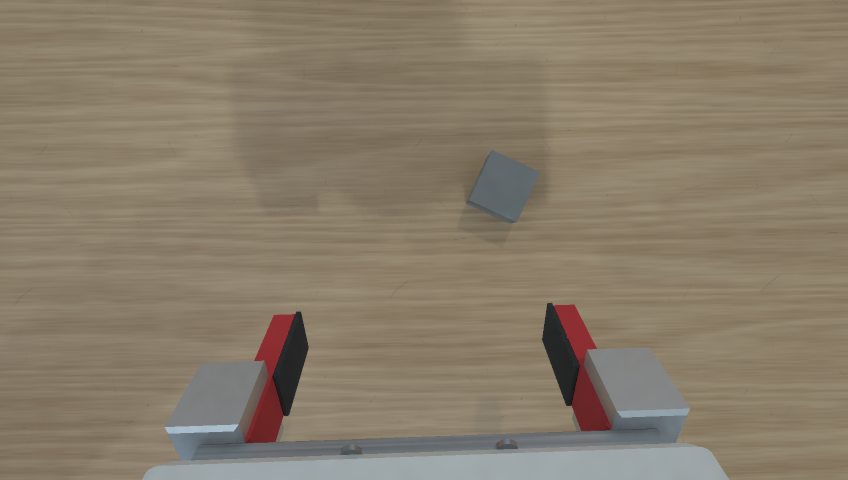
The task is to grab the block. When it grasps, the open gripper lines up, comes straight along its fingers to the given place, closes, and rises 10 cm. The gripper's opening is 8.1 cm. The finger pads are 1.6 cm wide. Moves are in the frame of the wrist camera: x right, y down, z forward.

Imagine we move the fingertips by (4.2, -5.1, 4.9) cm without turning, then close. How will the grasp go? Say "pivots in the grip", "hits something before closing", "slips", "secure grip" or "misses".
secure grip

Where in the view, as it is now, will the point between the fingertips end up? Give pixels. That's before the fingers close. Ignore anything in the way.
(516, 190)

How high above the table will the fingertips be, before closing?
1.0 cm

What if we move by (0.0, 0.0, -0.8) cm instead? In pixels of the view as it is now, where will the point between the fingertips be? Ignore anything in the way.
(424, 330)

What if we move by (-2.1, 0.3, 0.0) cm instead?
(363, 334)
